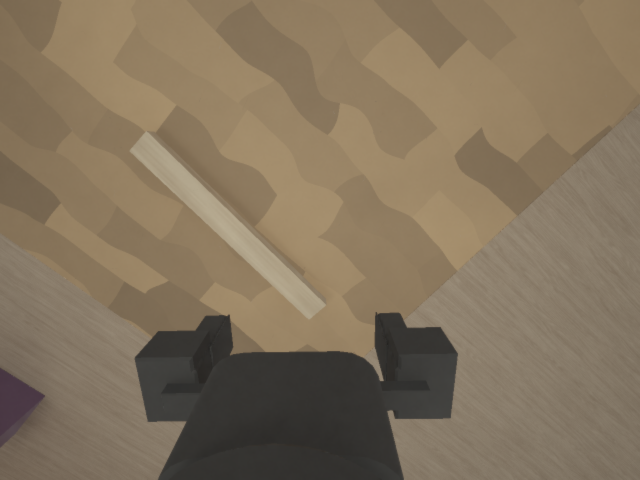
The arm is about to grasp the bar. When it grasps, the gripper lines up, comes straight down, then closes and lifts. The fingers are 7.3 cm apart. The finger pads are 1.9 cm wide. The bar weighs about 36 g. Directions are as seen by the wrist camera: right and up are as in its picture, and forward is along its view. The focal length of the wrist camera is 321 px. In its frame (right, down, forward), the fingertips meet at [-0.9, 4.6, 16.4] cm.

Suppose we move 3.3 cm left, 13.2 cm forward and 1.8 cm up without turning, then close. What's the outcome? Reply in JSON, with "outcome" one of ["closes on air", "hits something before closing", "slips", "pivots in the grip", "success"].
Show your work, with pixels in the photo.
Open fingertips: [235, 270] and [314, 269]
Their height above the table: 0.8 cm
Way in: clear.
The fingers overlap it by 0.5 cm from their tips.
Width at the pads: 4.8 cm
Once gripped, the pads press on it head-on.
Weight: about 36 g
Center of mass: [236, 231], 5.0 cm horizontally from the middle of where it's gripped
The pads can hold that.
Answer: {"outcome": "success"}

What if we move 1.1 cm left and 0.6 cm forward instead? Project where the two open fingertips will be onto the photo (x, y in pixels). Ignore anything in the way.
[214, 327] and [352, 325]

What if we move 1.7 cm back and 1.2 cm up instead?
[221, 315] and [381, 312]

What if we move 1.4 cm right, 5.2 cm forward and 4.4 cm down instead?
[273, 375] and [381, 373]

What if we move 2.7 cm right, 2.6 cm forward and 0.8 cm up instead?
[289, 305] and [413, 303]

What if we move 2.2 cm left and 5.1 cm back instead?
[130, 372] and [337, 369]

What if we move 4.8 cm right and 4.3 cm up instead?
[325, 245] and [469, 243]

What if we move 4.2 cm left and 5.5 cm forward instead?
[191, 308] and [298, 306]
